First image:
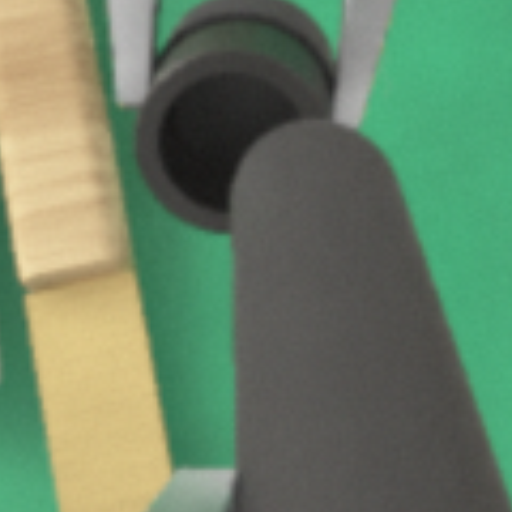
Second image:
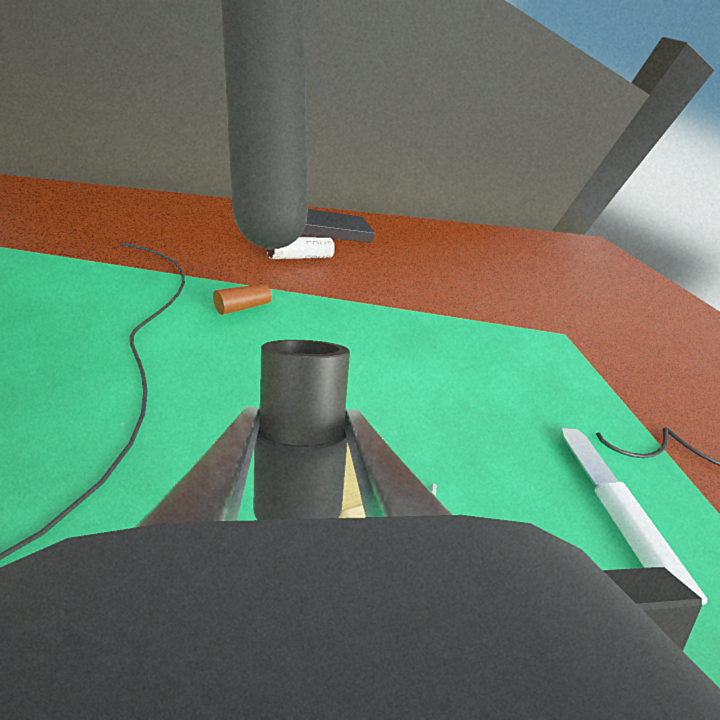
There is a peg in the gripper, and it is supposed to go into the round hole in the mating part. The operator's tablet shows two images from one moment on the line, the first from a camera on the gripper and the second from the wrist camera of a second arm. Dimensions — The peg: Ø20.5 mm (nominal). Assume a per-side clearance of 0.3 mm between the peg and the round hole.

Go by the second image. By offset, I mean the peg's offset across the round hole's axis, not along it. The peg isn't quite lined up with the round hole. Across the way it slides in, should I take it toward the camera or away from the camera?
away
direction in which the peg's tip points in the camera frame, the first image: [-0.24, -0.34, 0.91]
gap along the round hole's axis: 28.6 mm
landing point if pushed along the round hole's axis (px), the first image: (313, 130)
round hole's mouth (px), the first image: (233, 144)
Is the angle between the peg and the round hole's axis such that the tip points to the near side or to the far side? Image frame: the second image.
near side
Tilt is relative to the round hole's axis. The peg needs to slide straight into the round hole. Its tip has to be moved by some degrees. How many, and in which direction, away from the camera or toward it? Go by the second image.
4 degrees, away from the camera.
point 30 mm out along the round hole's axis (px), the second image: (311, 248)
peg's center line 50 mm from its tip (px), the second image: (265, 48)
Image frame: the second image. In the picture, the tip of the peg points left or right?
right
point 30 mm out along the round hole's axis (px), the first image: (220, 197)
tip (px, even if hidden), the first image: (312, 178)
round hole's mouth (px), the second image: (306, 347)
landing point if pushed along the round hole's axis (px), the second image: (269, 347)
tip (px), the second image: (272, 248)
